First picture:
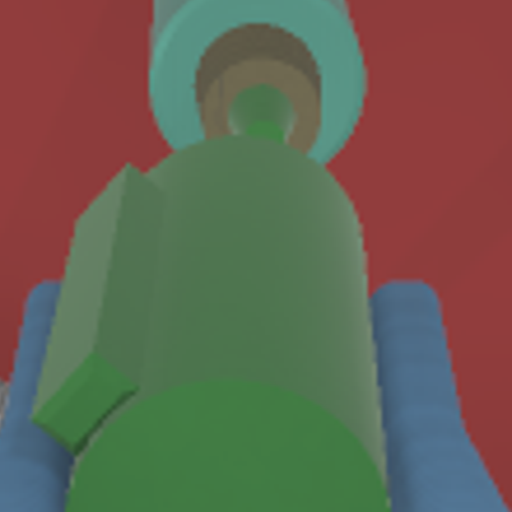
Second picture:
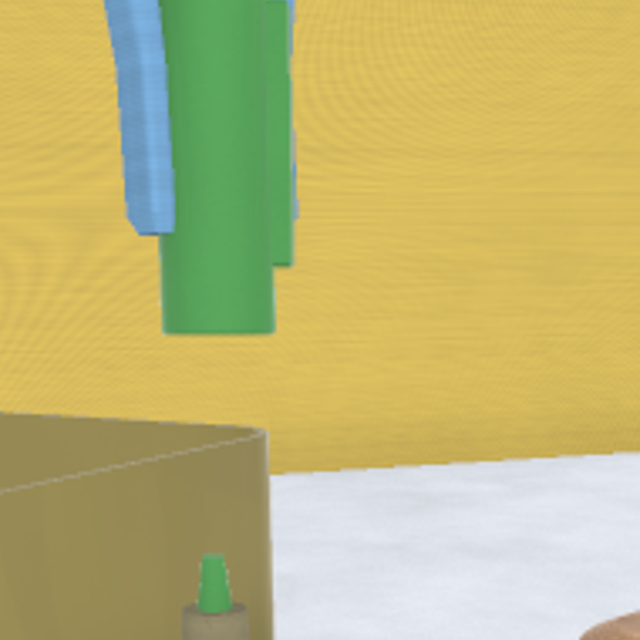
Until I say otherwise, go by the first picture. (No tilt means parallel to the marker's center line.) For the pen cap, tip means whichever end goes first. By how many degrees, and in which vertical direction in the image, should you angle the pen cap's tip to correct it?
2° down

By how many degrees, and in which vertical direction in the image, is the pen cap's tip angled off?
2° up

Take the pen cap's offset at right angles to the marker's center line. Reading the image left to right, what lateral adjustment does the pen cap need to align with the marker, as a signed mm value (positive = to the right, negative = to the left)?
+2.1 mm

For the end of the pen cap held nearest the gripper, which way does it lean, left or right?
left

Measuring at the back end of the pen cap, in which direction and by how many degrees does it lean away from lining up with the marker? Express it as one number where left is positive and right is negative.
+2°
